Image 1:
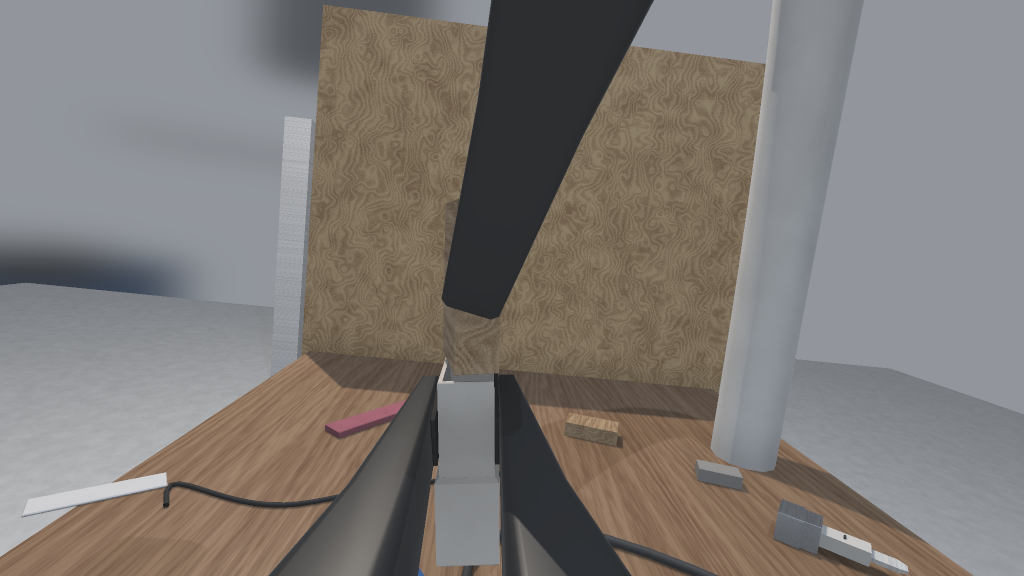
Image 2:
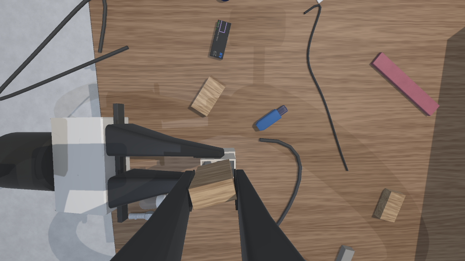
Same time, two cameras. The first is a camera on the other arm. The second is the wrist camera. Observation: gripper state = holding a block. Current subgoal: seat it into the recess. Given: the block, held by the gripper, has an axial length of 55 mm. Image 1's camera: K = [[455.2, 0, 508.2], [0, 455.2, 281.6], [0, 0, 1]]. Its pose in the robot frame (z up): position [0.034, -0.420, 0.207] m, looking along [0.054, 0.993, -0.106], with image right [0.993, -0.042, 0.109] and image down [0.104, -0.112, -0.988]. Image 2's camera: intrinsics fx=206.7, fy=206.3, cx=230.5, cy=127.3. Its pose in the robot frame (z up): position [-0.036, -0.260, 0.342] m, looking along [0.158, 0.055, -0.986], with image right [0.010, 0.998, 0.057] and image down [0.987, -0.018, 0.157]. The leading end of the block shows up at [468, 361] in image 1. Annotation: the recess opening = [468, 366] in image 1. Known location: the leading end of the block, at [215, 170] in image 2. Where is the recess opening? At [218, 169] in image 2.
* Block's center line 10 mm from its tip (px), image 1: [469, 333]
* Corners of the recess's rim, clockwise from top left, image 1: [450, 354], [489, 353], [489, 380], [442, 381]
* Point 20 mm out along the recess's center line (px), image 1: [467, 310]
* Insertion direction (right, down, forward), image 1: [0.00, 0.99, 0.13]
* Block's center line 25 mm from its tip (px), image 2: [214, 179]
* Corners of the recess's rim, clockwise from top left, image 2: [201, 161], [234, 160], [234, 176], [202, 177]
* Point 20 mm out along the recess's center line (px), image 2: [217, 175]
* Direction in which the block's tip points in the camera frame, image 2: [-0.05, -0.08, 1.00]
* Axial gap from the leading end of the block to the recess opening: 0.26 cm
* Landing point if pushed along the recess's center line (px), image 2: [215, 169]
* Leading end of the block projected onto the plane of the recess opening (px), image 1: [468, 368]
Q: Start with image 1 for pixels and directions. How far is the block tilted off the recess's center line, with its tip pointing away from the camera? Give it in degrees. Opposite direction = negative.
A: -1
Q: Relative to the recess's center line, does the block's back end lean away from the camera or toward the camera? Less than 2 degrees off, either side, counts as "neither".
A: neither
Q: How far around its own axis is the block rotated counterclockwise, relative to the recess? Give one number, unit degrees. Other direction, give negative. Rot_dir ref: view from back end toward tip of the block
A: +13
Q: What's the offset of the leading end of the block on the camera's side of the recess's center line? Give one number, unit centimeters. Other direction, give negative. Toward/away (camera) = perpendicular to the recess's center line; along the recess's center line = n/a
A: +0.25
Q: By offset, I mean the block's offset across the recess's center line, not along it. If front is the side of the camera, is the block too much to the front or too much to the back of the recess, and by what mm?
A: Too much to the front, 2.5 mm.
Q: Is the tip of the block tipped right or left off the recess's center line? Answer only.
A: Left
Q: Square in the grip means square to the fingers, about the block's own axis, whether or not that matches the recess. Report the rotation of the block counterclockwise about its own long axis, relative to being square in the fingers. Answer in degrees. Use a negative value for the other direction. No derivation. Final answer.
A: +13
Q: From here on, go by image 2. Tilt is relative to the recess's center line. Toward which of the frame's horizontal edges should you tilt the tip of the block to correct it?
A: Toward the bottom edge
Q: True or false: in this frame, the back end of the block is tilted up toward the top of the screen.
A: False
